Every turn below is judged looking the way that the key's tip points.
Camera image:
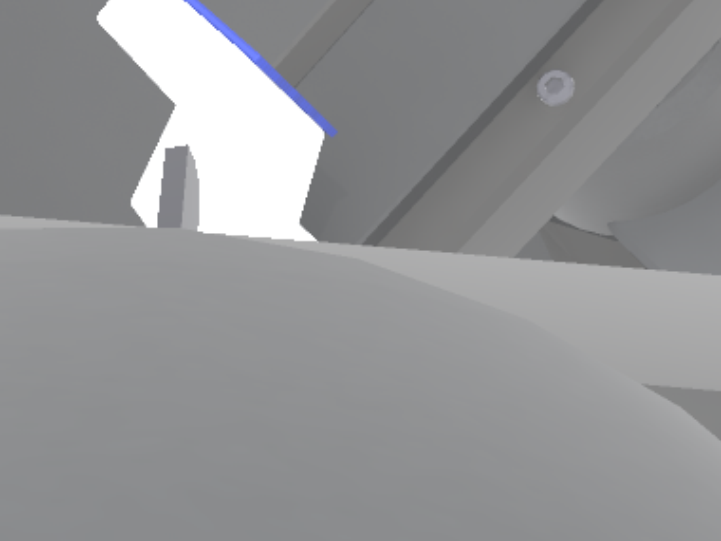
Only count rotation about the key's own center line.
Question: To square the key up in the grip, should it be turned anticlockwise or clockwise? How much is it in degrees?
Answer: 16° clockwise
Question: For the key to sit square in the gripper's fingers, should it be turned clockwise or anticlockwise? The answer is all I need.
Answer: clockwise
